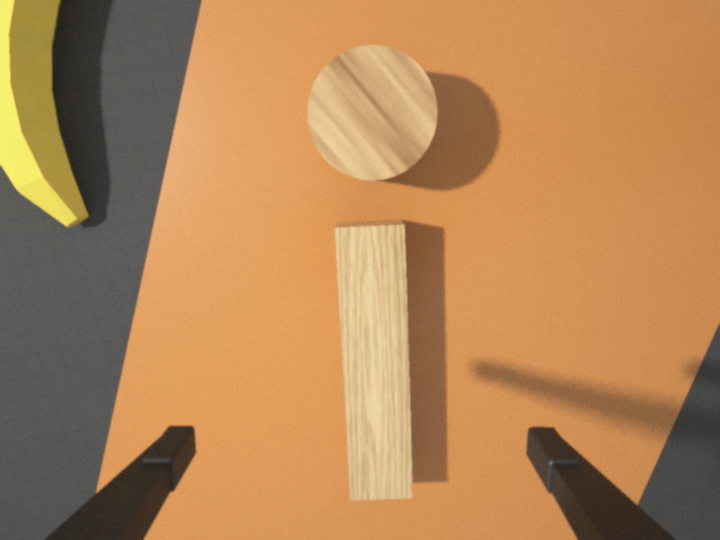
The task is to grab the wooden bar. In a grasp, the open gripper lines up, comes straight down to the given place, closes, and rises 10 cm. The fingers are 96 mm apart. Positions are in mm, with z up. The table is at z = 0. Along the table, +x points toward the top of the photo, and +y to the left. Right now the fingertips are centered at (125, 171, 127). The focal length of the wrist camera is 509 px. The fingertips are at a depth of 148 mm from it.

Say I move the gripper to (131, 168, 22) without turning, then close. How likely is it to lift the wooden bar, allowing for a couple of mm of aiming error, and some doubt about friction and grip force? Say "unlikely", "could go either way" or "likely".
likely
